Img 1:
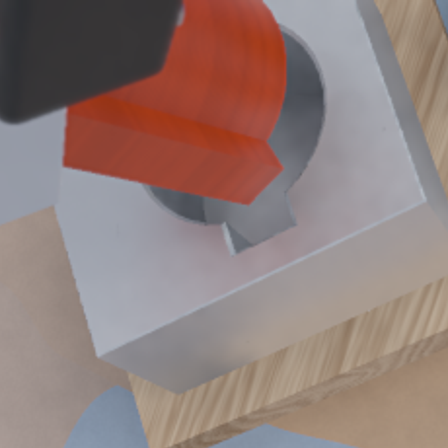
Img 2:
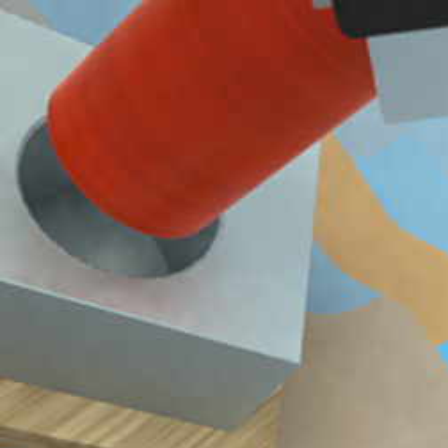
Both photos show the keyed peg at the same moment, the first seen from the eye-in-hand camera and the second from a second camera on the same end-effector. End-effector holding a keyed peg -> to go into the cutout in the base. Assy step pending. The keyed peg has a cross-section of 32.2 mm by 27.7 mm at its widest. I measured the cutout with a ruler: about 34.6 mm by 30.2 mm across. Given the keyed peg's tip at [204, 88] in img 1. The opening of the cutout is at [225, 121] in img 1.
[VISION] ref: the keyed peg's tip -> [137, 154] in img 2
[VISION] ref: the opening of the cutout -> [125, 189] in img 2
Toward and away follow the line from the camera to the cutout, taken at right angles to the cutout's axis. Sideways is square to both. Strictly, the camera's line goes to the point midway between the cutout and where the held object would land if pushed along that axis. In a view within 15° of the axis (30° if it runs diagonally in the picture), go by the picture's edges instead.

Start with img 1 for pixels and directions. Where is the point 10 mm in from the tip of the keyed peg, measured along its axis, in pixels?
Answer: [160, 74]
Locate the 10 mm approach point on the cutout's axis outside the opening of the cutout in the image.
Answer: [199, 94]
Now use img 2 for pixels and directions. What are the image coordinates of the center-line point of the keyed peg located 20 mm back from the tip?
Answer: [219, 84]
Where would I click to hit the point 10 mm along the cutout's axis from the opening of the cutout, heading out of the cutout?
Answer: [144, 154]
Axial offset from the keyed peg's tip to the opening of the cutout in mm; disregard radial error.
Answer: 10.1 mm
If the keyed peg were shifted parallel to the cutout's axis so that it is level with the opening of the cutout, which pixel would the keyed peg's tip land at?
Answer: [118, 189]
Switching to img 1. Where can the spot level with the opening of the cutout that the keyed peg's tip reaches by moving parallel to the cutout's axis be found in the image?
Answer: [230, 115]
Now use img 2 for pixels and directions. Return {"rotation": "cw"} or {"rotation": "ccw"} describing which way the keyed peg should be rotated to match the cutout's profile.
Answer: {"rotation": "cw"}
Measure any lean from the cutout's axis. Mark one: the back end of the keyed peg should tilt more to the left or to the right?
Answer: left
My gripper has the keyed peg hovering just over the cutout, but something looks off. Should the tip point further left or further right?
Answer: Further right.
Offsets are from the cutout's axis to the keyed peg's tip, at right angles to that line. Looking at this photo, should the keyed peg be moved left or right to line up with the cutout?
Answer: It should be moved right.
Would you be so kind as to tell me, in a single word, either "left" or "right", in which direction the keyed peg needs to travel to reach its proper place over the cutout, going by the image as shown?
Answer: right
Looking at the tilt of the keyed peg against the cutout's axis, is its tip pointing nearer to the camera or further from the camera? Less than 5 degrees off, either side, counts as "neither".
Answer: nearer
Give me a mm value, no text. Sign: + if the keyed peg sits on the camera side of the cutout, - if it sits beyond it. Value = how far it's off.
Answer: 0.6
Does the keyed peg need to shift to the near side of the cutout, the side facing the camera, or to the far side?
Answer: far
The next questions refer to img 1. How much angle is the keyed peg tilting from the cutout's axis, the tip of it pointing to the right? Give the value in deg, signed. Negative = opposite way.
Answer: 17
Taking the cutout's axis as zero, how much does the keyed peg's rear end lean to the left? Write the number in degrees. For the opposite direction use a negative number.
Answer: 17
